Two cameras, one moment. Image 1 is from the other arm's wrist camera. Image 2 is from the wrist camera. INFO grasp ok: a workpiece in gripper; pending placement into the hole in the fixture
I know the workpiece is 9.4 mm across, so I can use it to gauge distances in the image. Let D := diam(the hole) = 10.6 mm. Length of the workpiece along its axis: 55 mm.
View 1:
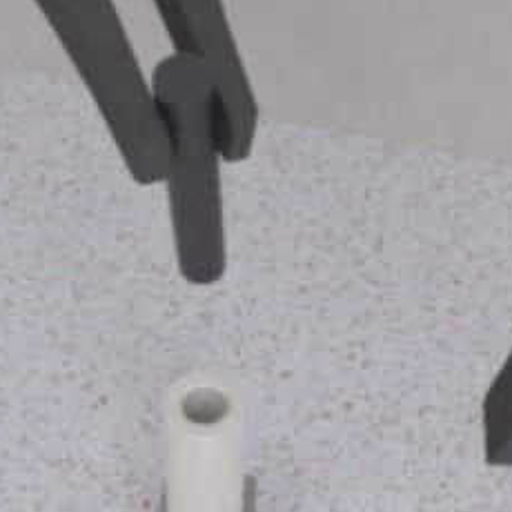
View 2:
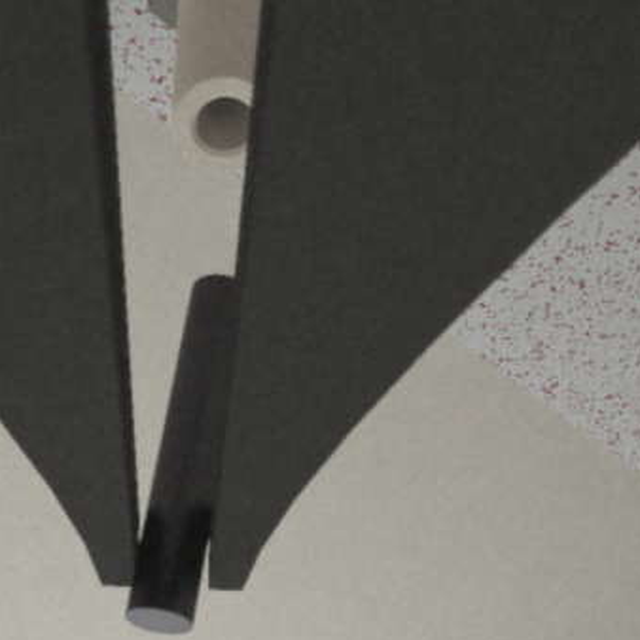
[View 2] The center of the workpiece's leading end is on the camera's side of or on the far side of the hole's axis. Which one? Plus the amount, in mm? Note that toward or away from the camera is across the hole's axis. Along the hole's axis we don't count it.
Camera's side, 1 mm

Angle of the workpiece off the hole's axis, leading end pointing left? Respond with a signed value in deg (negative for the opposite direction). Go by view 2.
-8

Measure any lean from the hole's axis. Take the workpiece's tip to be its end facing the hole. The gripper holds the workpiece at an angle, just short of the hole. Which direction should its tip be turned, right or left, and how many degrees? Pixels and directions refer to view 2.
Left, 8 degrees

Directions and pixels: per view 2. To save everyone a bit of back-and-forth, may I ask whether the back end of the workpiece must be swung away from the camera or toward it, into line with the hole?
Toward

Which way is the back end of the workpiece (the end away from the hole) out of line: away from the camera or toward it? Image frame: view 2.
Away from the camera
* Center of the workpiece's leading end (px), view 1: (202, 263)
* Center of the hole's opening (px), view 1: (204, 403)
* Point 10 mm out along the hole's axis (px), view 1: (204, 375)
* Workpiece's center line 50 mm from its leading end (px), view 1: (184, 98)
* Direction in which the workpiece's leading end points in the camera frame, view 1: [0.04, 0.36, 0.93]
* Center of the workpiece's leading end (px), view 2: (221, 293)
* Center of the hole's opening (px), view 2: (225, 126)
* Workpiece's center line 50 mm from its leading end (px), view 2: (164, 590)
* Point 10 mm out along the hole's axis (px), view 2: (224, 160)
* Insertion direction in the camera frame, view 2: [0.04, -0.81, 0.58]
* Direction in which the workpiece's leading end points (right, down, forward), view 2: [0.17, -0.90, 0.39]
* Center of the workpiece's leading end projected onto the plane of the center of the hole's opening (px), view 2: (223, 124)
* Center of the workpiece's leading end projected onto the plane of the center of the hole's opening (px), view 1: (202, 401)
